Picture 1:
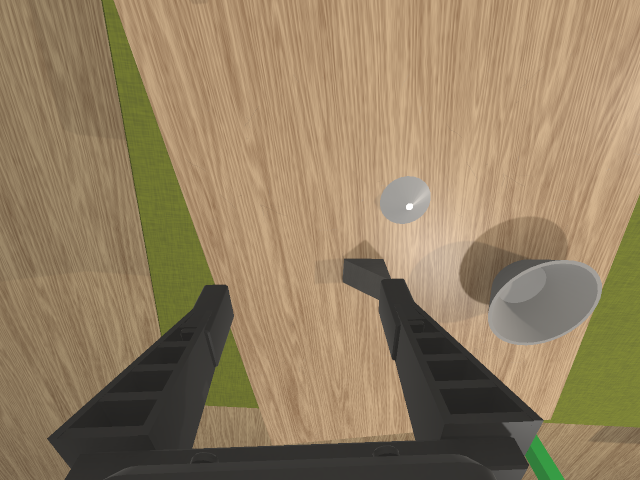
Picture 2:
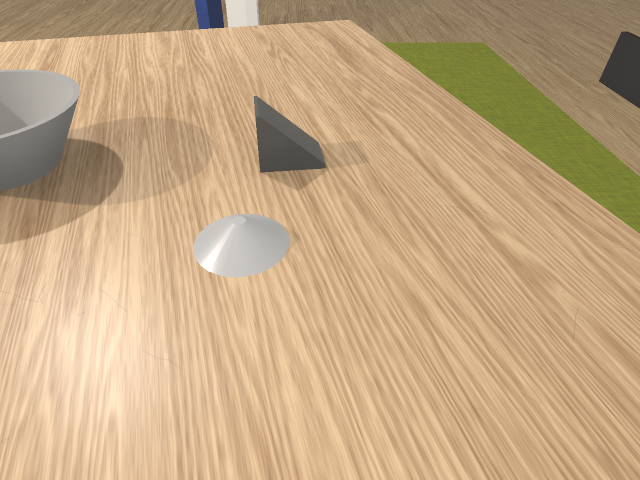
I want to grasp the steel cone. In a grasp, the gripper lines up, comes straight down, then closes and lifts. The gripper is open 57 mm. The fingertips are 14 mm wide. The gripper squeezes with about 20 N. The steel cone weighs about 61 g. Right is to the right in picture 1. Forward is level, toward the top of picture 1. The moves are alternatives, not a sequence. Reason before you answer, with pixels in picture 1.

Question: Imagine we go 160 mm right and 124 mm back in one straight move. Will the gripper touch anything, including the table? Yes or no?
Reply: Path of the gripper's tip: [305, 298] to [582, 461]
Height above the table: 154 mm to 154 mm
Nothing is in the way.
Answer: No

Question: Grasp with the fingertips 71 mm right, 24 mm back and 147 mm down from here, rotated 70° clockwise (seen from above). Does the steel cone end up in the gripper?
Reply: Open fingertips: [384, 178] and [401, 235]
Their height above the table: 7 mm
Way in: clear.
The fingers overlap it by 4 mm from their tips.
They meet a corner or a slope.
That's too steep for friction to hold.
Answer: No.
